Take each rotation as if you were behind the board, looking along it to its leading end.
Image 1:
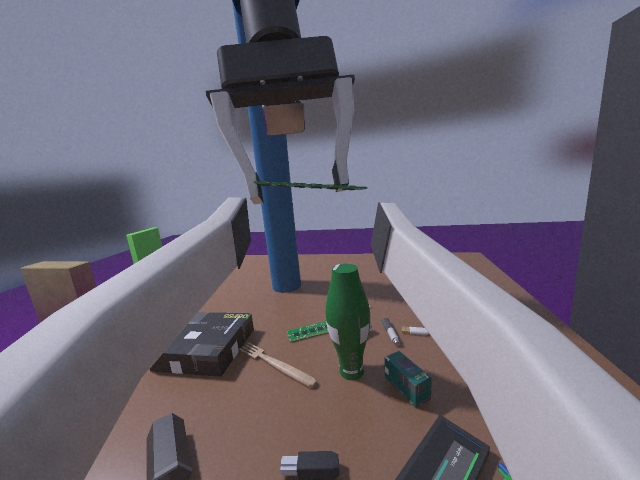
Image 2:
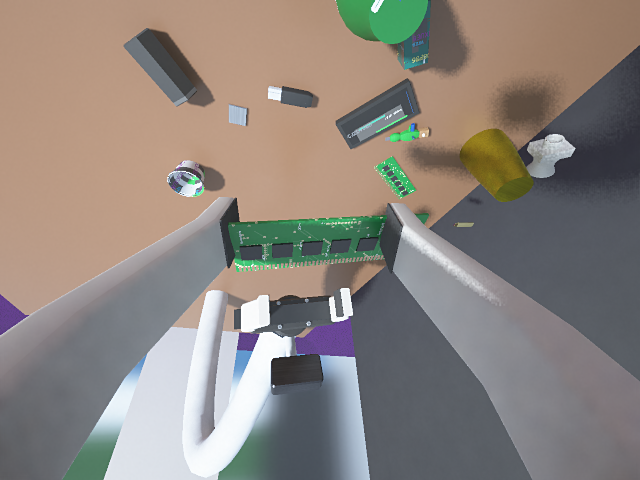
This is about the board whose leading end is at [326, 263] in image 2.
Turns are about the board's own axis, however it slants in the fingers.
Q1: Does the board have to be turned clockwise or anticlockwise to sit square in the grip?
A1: clockwise
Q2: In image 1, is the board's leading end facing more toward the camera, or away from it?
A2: toward
